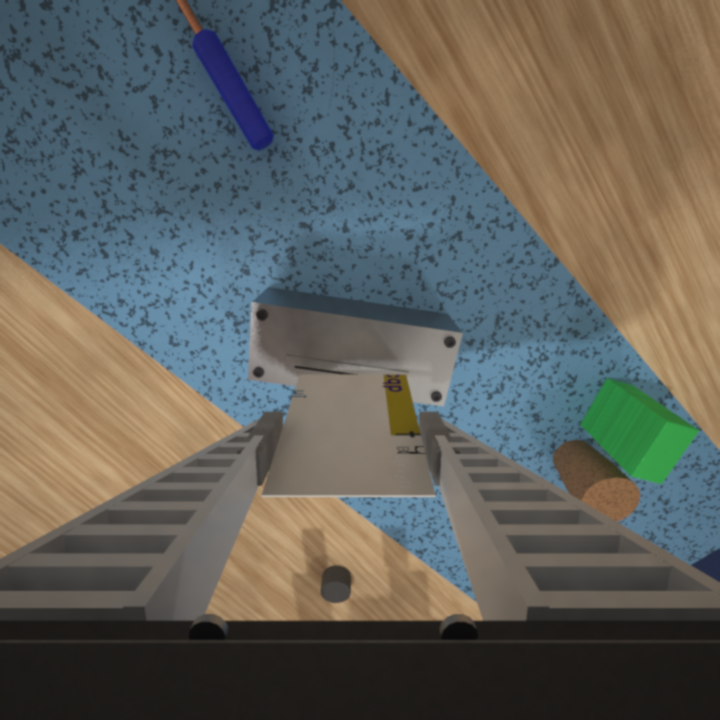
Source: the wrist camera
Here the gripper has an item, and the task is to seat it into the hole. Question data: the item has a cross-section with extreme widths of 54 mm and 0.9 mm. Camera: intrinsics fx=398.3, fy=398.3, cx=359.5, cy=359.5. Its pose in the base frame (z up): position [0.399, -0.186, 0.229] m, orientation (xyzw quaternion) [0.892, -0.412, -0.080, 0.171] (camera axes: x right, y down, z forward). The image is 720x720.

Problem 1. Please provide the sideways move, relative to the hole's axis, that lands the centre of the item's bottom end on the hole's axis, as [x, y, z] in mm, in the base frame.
[-3.6, 1.4, 0.0]
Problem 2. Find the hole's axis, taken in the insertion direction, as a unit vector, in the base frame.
[0.00, 0.00, -1.00]
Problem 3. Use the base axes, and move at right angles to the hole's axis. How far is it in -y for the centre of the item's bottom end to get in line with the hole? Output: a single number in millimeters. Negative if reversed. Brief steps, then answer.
Move right ≈ -3.2 mm, along [0.59, -0.80, 0.00]
Move away from the camera ≈ 2.1 mm, along [-0.80, -0.59, 0.00]
y: -3.2 × -0.8 + 2.1 × -0.59 = 1.3 mm
So: -1.3
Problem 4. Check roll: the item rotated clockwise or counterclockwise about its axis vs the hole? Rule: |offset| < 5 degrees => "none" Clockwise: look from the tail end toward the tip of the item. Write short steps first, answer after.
Across its tip, its midline runs from (302, 375) to (403, 375)
Matched to the hole, that would run from (302, 368) to (402, 381)
So it's rolled about 9° counterclockwise
So: Counterclockwise
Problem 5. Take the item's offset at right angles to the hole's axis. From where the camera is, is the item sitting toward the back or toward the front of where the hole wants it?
front
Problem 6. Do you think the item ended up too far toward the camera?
Yes
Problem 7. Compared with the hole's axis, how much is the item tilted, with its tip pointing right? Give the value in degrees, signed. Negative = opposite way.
0
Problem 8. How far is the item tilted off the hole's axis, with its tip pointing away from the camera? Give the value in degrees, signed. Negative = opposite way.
-2
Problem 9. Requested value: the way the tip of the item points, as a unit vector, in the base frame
[0.03, 0.03, -1.00]
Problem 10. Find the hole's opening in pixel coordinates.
(346, 374)
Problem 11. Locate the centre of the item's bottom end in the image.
(352, 375)
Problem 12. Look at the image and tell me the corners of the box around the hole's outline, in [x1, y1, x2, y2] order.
[296, 365, 396, 382]
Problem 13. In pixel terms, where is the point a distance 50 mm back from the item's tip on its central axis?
(350, 430)
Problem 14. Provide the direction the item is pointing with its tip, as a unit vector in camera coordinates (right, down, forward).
[0.00, -0.40, 0.92]
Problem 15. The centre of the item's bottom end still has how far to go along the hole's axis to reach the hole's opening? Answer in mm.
5.6 mm
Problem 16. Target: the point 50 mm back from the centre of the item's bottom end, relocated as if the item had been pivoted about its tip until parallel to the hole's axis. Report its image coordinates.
(350, 426)
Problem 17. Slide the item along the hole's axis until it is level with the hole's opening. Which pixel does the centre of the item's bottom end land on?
(353, 370)
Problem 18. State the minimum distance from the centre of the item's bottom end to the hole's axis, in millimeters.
3.8 mm
